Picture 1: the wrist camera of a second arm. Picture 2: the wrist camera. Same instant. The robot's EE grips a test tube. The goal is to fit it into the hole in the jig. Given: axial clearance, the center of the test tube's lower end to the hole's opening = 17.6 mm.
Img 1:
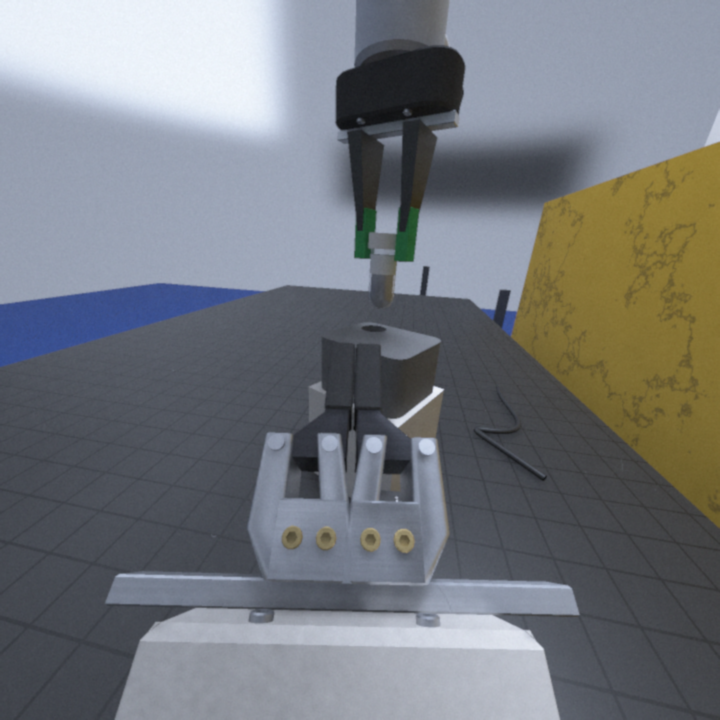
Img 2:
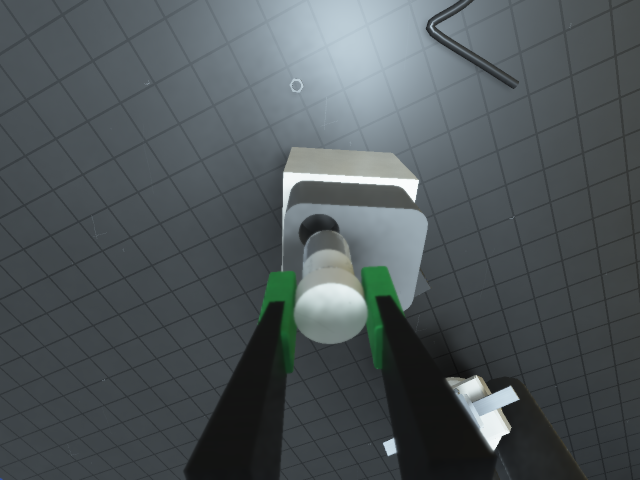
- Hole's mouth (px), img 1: (373, 328)
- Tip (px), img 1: (379, 308)
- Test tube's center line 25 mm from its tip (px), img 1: (382, 278)
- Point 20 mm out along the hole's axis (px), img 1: (375, 305)
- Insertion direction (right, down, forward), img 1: [-0.05, 0.93, 0.37]
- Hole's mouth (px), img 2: (319, 233)
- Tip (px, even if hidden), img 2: (325, 243)
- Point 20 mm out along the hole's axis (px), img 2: (319, 249)
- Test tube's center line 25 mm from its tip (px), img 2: (327, 267)
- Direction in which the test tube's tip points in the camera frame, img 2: [-0.01, -0.42, 0.91]
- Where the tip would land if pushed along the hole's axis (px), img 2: (325, 229)
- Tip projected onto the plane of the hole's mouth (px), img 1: (378, 328)
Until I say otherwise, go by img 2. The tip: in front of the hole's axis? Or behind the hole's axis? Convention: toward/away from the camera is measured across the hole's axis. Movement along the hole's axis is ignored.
In front
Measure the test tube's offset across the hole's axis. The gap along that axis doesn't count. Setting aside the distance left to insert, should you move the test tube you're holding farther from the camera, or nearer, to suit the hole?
Farther
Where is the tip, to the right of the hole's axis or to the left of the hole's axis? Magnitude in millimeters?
3.3 mm right
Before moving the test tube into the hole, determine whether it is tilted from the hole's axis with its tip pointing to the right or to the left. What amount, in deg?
0°
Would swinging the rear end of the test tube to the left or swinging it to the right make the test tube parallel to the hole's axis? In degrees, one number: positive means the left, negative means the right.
0
